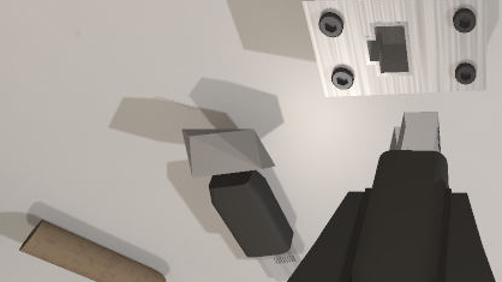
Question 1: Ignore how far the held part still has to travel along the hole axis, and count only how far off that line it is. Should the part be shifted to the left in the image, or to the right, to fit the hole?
It should be shifted to the left.

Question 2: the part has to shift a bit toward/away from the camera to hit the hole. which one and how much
away, 1 mm

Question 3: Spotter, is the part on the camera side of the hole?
Yes

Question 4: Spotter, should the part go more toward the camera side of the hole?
No

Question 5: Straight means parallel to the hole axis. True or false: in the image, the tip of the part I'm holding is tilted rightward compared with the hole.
True

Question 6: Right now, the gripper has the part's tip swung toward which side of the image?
Right
